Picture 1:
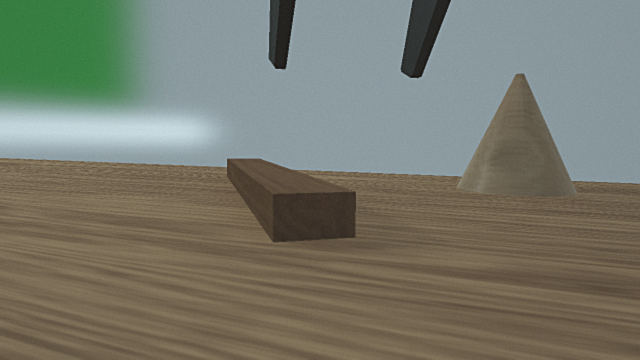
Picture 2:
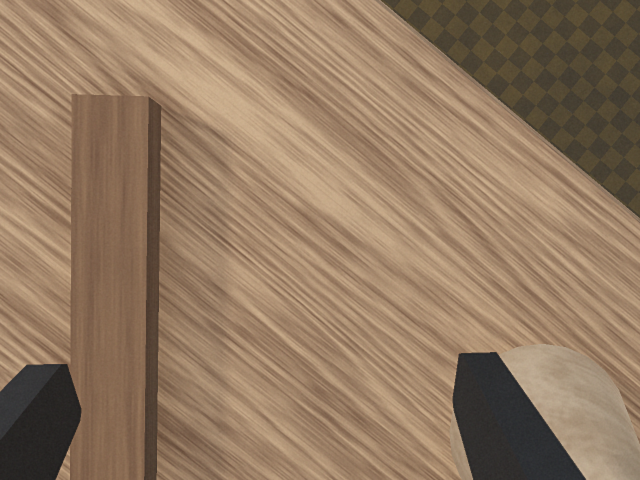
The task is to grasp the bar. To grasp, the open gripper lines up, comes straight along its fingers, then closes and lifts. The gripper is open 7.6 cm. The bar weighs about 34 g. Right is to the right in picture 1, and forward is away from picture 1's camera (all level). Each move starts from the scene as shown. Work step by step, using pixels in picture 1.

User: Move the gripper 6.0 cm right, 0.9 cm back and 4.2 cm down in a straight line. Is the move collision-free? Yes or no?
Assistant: Path of the gripper's tip: (347, 70) to (454, 145)
Height above the table: 6.6 cm to 2.4 cm
After 4.9 cm, a finger hits the cone at (508, 88).
Answer: No

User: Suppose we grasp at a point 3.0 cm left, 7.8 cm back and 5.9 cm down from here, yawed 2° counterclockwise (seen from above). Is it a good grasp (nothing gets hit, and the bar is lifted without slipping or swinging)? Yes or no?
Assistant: Open fingertips: (183, 189) and (368, 184)
Their height above the table: 0.8 cm
Way in: clear.
The fingers overlap it by 0.9 cm from their tips.
Width at the pads: 2.3 cm
Once gripped, the pads press on it head-on.
Weight: about 34 g
Center of mass: (263, 180)
The pads can hold that.
Answer: Yes

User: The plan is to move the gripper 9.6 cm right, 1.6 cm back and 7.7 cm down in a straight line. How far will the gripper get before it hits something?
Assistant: Path of the gripper's tip: (347, 70) to (520, 209)
Height above the table: 6.6 cm to -1.1 cm
After 5.0 cm, a finger hits the cone at (504, 98).
Answer: About 5.0 cm

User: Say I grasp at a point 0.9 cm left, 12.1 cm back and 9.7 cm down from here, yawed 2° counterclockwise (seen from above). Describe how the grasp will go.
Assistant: Open fingertips: (211, 349) and (441, 312)
Their height above the table: -3.1 cm
Way in: a finger hits the table at (492, 235).
Answer: A finger hits the table on the way in.

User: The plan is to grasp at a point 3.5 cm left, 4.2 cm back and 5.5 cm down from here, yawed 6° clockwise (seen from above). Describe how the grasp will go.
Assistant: Open fingertips: (199, 172) and (354, 171)
Their height above the table: 1.1 cm
Way in: clear.
The fingers overlap it by 0.5 cm from their tips.
Width at the pads: 2.2 cm
Once gripped, the pads press on it about 5° from head-on.
Weight: about 34 g
Center of mass: (263, 180)
The pads can hold that.
Answer: It's held firmly, and lifts cleanly.

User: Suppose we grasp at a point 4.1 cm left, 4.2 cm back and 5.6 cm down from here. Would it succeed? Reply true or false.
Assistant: Open fingertips: (183, 173) and (338, 171)
Their height above the table: 1.1 cm
Way in: clear.
The fingers overlap it by 0.6 cm from their tips.
Width at the pads: 2.2 cm
Once gripped, the pads press on it head-on.
Weight: about 34 g
Center of mass: (263, 180)
The pads can hold that.
Answer: true
